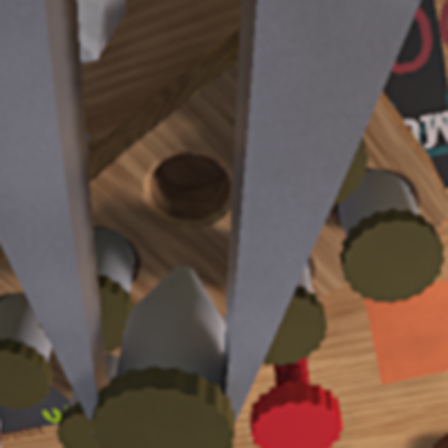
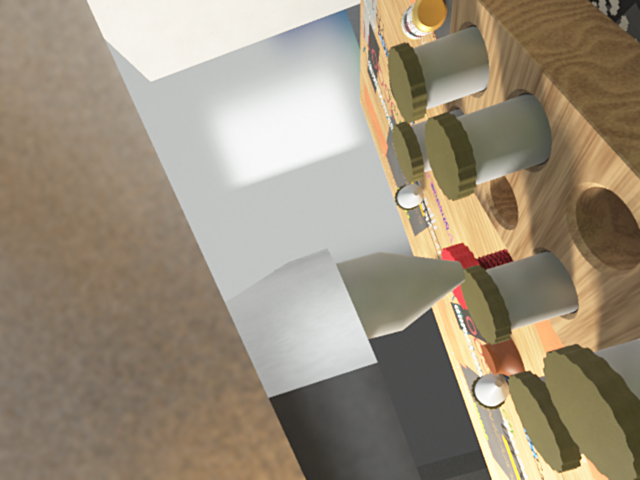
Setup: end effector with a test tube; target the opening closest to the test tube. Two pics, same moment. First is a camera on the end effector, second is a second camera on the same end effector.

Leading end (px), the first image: [183, 274]
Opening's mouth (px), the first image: [189, 191]
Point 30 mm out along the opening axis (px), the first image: [186, 244]
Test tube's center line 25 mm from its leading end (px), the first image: [175, 336]
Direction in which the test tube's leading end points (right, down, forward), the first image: [0.07, -0.74, 0.67]
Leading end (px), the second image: [461, 271]
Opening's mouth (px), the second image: [599, 230]
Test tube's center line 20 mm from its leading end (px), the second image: [399, 287]
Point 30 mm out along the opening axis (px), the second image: [502, 260]
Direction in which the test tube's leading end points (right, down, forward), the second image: [0.96, -0.27, -0.06]
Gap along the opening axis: 43 mm
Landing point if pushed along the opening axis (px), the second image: [597, 228]
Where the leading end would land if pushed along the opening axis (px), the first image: [188, 193]
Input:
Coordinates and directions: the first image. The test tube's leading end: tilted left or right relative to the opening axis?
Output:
Right
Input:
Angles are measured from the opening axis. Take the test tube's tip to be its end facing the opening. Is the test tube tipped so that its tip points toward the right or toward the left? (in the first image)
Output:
Its tip points toward the right.
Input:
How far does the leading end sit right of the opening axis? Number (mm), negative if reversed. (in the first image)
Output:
0
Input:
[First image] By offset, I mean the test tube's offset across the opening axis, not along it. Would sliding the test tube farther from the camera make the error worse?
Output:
Yes
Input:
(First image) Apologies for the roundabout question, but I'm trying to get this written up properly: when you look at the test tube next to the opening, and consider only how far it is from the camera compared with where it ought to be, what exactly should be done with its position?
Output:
Move it closer to the camera
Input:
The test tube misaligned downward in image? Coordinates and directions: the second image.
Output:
No
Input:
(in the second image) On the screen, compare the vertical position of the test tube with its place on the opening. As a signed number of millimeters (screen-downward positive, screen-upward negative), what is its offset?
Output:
-1 mm
